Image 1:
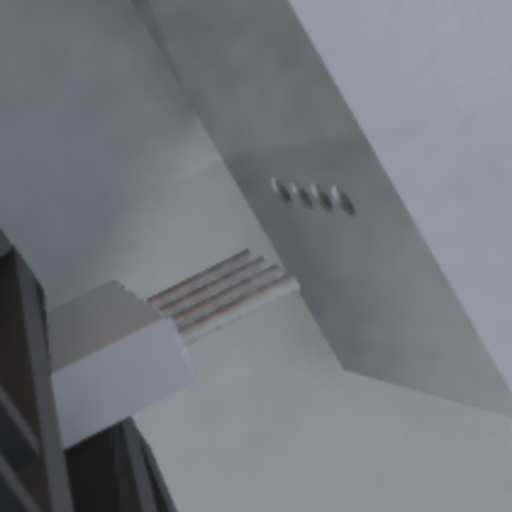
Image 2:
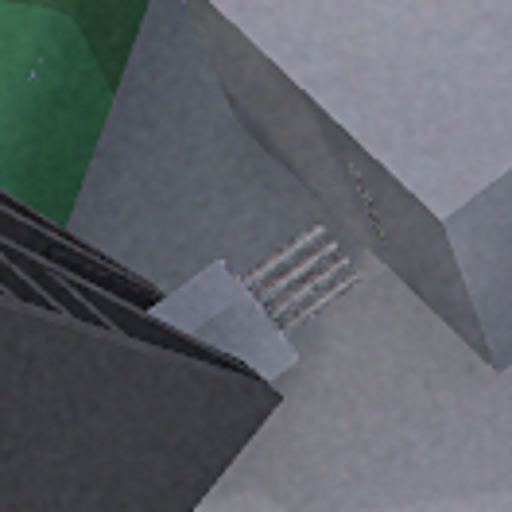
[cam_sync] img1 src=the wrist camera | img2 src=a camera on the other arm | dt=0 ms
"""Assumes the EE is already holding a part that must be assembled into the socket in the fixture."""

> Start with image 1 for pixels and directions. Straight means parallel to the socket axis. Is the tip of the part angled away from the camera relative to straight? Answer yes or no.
no
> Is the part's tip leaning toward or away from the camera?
It's leaning toward the camera.
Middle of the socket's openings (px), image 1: (311, 196)
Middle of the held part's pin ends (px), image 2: (340, 250)
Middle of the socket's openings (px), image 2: (368, 204)
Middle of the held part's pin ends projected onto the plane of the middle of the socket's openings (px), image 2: (383, 218)
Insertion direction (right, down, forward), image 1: [0.82, -0.51, 0.26]
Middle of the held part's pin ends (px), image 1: (272, 268)
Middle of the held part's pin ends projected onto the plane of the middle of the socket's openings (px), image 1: (331, 228)
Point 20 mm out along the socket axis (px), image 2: (135, 380)
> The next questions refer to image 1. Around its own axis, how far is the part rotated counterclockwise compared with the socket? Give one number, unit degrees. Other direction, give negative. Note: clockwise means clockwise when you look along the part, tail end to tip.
-1
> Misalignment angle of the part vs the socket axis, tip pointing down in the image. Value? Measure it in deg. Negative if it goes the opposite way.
8
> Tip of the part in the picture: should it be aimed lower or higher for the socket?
higher
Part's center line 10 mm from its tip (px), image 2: (222, 338)
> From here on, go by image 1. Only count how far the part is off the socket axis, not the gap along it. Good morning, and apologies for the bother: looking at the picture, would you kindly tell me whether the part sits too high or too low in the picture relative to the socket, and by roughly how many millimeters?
Too low, by 2 mm
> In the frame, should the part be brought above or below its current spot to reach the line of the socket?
Above
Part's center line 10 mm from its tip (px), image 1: (95, 357)
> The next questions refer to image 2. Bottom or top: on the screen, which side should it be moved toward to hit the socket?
top
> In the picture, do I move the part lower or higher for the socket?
Move it higher in the picture.
